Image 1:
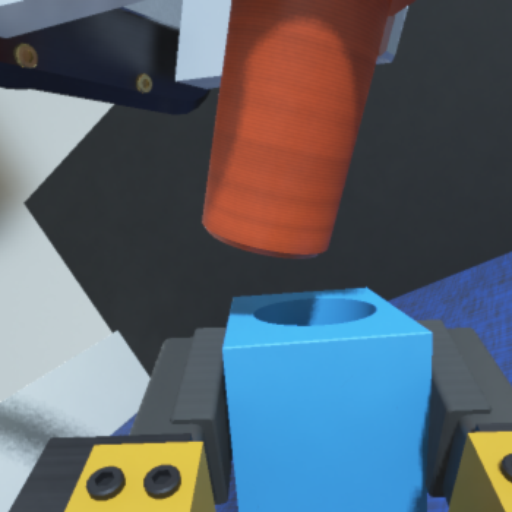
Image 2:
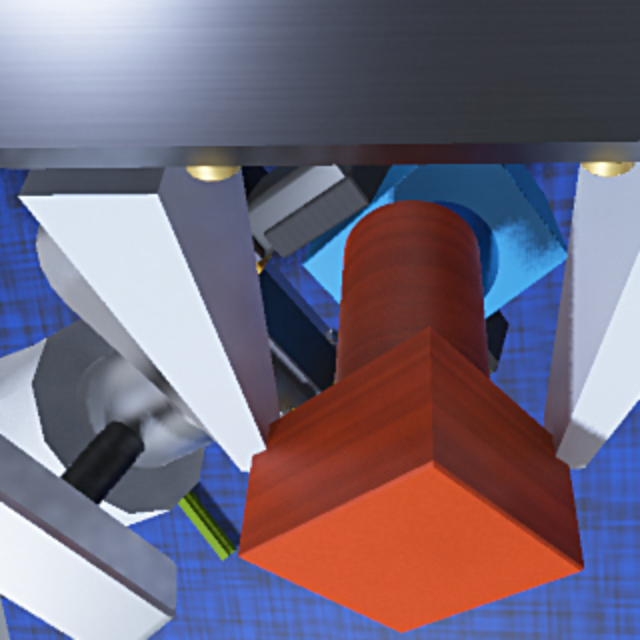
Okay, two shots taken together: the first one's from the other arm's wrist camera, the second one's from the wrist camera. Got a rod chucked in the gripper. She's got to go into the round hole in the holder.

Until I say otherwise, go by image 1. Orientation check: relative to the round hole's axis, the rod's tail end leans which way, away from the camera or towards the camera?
Towards
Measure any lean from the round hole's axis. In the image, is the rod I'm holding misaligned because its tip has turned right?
No
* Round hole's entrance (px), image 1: (314, 310)
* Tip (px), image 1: (264, 239)
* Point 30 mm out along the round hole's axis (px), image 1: (308, 172)
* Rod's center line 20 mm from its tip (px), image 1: (283, 143)
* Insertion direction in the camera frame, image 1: [0.06, 0.96, 0.28]
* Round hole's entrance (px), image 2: (438, 263)
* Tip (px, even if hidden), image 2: (411, 254)
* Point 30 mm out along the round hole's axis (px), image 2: (440, 319)
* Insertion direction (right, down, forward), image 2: [0.02, -0.61, 0.80]
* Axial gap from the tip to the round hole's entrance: 1.67 cm
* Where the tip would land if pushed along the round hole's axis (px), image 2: (412, 226)
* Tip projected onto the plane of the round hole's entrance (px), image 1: (269, 312)
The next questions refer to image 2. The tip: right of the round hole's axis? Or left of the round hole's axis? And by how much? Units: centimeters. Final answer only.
0.58 cm left
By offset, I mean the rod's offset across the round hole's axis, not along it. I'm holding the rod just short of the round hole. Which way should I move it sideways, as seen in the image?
Right.
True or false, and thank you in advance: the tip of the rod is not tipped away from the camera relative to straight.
True
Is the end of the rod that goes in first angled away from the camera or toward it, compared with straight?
toward
